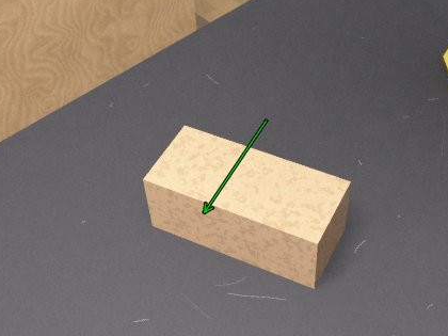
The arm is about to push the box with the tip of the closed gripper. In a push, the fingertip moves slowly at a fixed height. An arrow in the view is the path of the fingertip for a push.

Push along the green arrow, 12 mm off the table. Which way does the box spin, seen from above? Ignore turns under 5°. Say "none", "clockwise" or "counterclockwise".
counterclockwise
